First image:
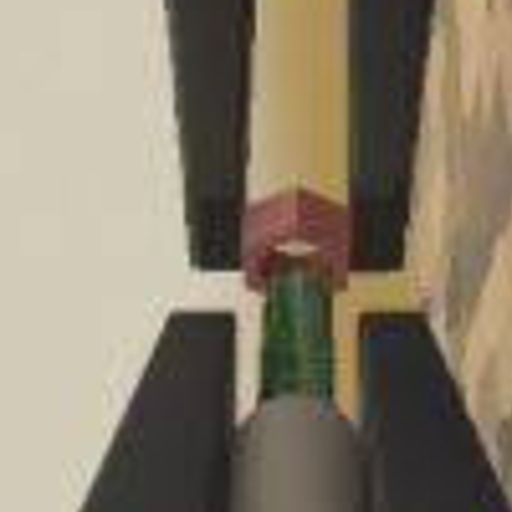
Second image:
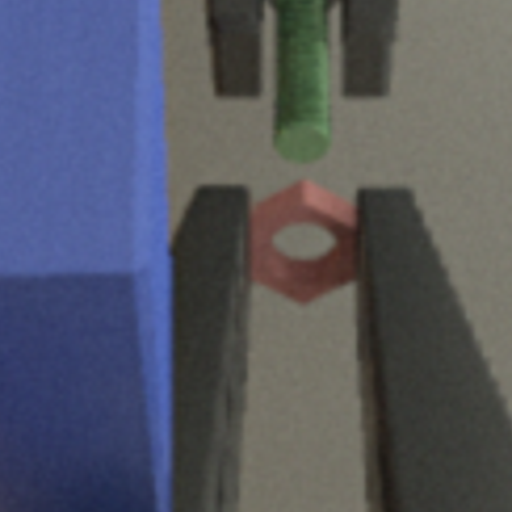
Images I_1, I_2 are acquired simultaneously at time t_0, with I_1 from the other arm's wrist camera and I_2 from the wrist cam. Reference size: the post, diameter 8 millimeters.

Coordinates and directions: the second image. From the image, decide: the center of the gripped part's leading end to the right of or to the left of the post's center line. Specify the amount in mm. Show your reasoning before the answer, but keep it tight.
Leading end at (303, 229), post at (302, 145)
Gap along the axis ≈ 12.9 mm
Pushed straight on, it lands at (303, 155)
Its miss has a component of 1.0 px to the right
Scale that way ≈ 7.4 px/mm
Offset = 1.0 / 7.4 = 0.1 mm
Answer: right, 0.1 mm
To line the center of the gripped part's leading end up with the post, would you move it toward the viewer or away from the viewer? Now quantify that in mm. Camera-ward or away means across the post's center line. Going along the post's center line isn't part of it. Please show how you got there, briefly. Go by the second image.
The second image: leading end at (303, 229), post at (302, 145)
The first image: leading end at (296, 269), post at (297, 301)
Let g be the gap along the axis, d the offset away from the second image's camera, and s the offset to the right in the second image
s ≈ 0.1 mm
In the second image it looks 10.8 mm out along the axis: 0.73 g + 0.68 d = 10.8
In the first image it looks 3.8 mm out along the axis: 0.44 g - 0.9 d + 0.01 s = 3.8
Solving: g = 12.9 mm, d = 2.1 mm
Answer: toward, 2.1 mm
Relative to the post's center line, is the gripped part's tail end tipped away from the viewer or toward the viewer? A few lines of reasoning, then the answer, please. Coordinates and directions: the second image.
If it were straight, the gripped part would be seen about 51° from end-on
It's seen about 28° from end-on
Its tail end leans 51 - 28 = 23° toward the viewer, so its leading end points away from the viewer
Answer: toward
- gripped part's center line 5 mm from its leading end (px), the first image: (296, 239)
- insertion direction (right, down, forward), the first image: [0.01, 0.42, -0.91]
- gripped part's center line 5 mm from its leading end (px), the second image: (303, 247)
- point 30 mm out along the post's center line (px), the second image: (302, 329)
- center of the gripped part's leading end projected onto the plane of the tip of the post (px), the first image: (295, 317)
